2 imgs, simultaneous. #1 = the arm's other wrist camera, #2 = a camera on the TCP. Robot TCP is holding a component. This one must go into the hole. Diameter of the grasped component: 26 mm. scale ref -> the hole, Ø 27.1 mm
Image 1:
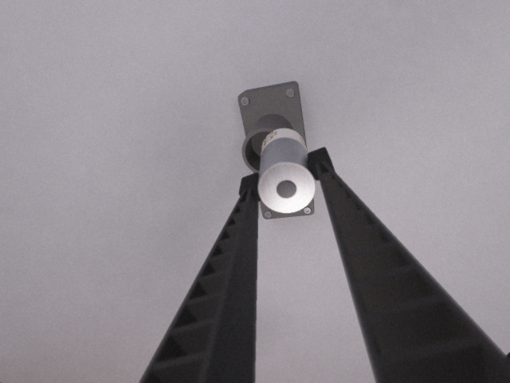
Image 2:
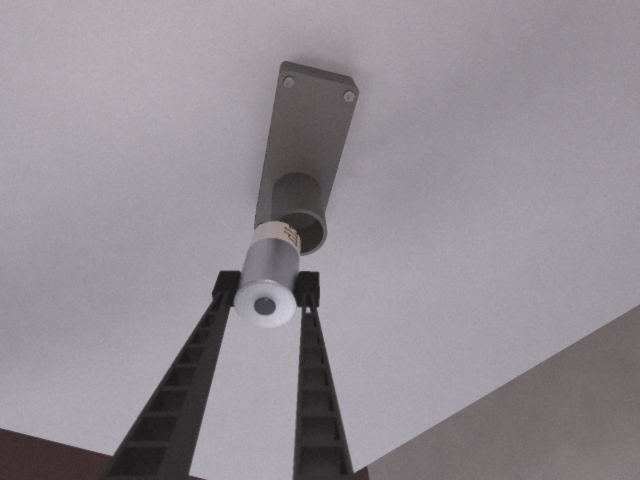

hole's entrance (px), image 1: (266, 152)
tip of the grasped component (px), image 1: (283, 149)
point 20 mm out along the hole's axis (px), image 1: (262, 163)
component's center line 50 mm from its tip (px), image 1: (286, 188)
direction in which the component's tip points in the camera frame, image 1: [0.04, -0.47, 0.88]
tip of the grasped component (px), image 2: (275, 242)
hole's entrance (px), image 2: (298, 233)
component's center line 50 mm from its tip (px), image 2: (265, 305)
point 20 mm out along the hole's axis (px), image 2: (299, 256)
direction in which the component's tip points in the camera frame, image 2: [-0.02, -0.51, 0.86]
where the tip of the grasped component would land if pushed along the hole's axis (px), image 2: (276, 234)
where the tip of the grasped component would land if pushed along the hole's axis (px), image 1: (284, 145)
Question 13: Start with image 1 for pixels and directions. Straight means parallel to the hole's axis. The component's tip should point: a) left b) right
b
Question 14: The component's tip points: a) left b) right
a
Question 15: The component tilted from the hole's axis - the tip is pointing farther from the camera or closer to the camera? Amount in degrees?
closer, 2°
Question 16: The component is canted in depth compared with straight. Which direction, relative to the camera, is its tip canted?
Toward the camera
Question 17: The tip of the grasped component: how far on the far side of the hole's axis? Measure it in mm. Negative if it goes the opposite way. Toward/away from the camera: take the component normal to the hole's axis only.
-7.5
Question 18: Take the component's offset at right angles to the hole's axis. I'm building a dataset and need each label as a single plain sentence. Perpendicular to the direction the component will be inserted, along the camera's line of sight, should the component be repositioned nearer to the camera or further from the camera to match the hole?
It should be repositioned further from the camera.
